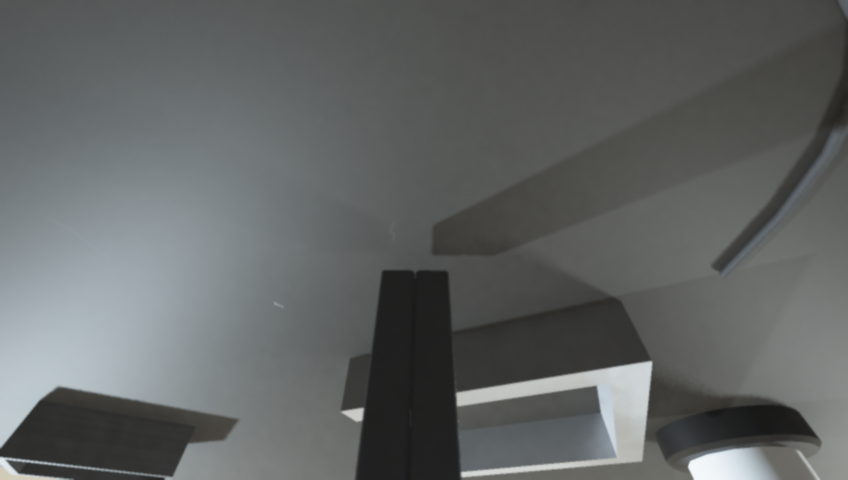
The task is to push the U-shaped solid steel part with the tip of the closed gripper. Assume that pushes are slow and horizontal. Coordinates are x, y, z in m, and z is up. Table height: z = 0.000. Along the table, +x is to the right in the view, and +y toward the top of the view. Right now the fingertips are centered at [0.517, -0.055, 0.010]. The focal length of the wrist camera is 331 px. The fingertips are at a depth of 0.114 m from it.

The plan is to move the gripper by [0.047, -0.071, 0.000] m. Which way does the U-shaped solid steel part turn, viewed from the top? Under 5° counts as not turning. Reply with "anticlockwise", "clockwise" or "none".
none

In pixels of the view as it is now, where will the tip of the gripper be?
[513, 375]
